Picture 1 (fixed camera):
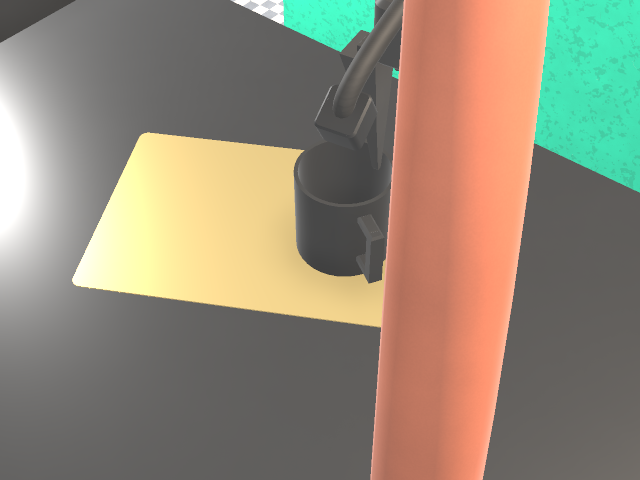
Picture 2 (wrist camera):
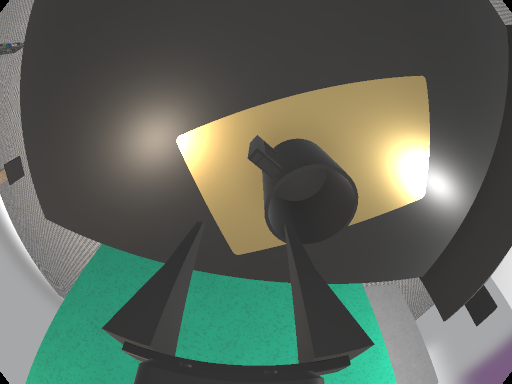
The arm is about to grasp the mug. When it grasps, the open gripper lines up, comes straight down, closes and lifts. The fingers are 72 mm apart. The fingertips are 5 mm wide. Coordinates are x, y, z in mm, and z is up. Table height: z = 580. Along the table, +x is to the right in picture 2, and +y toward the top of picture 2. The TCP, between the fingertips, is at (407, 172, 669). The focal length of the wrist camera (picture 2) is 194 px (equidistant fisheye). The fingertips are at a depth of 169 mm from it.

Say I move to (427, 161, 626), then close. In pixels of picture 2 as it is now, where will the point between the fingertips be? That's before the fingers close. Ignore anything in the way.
(264, 208)

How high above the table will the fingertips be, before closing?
46 mm

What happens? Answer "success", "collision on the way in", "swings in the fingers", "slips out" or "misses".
success

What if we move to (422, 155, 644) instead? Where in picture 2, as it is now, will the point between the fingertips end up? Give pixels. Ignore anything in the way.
(260, 222)

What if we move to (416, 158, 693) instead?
(254, 255)

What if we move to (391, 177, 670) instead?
(225, 220)
